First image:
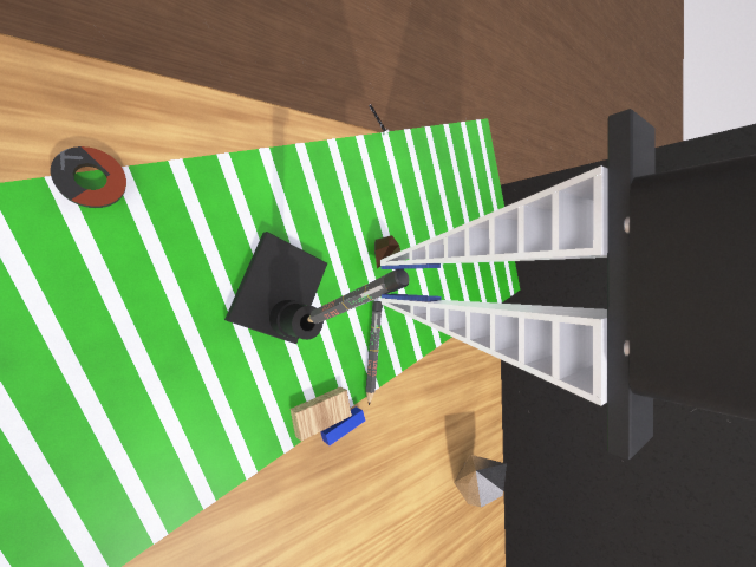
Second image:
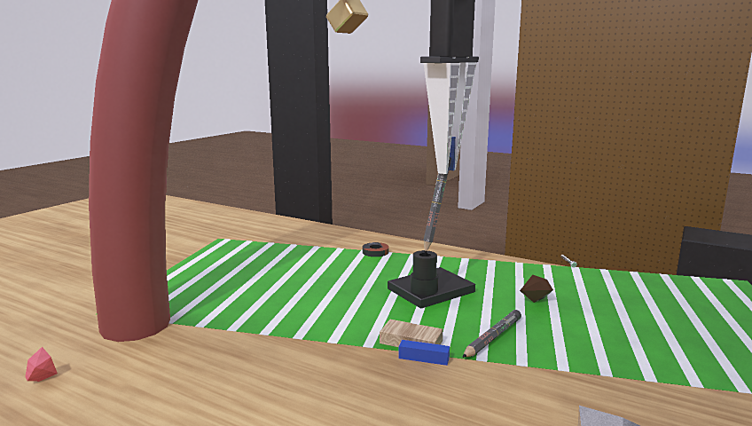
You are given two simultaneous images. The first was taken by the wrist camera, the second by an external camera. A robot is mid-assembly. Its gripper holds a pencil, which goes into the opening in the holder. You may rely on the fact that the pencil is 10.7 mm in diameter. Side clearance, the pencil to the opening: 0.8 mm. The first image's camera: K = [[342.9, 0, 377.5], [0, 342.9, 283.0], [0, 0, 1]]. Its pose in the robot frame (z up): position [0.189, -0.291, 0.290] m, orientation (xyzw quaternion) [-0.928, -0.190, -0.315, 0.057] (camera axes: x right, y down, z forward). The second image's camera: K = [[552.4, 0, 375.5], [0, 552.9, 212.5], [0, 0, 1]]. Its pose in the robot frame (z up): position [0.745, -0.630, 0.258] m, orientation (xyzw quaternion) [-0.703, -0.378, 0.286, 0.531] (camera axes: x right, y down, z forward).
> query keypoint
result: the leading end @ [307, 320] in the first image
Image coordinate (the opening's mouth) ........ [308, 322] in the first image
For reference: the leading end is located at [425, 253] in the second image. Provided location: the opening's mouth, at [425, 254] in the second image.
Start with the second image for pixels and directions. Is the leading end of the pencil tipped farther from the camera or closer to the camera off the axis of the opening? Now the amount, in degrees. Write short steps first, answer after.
If it were straight, the pencil would be seen about 70° from end-on
It's seen about 85° from end-on
Its tail end leans 85 - 70 = 15° farther from the camera, so its leading end points closer to the camera
Answer: closer, 15°

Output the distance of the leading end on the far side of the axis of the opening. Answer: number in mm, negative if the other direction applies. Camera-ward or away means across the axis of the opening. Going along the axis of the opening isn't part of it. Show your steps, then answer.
The second image: leading end at [425, 253], opening at [425, 254]
The first image: leading end at [307, 320], opening at [308, 322]
Let g be the gap along the axis, d the offset away from the second image's camera, and s the offset to the right in the second image
s ≈ 0.1 mm
In the second image it looks 0.9 mm out along the axis: 0.94 g + 0.34 d = 0.9
In the first image it looks -0.9 mm out along the axis: 0.45 g - 0.62 d + 0.64 s = -0.9
Solving: g = 0.3 mm, d = 1.8 mm
Answer: 1.8

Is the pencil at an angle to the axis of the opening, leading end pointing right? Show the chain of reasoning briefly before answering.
Leading end at [425, 253]
50 mm back along its center line: [435, 208]
If it were straight, that would be at [426, 208]
The difference has a component of 9.1 px right
At about 0.94 px/mm, that's 9.1 / 0.94 = 9.7 mm
Its tail end leans asin(9.7 / 50) = 11° that way, so its leading end points left
Answer: no
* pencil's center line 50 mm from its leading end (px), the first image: [343, 304]
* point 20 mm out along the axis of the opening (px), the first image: [320, 325]
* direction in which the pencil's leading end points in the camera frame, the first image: [-0.62, 0.30, 0.73]
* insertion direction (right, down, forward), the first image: [-0.61, -0.01, 0.80]
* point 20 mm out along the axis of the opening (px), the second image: [425, 236]
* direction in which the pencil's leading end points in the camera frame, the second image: [-0.21, 0.98, 0.04]
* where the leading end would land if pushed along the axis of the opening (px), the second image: [425, 253]
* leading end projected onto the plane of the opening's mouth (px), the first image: [307, 320]

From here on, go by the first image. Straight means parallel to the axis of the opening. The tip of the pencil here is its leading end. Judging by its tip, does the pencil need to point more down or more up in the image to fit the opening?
up

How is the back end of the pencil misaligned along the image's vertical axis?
Tilted up

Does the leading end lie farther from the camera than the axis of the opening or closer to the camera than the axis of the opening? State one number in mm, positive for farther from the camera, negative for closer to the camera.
-1.1
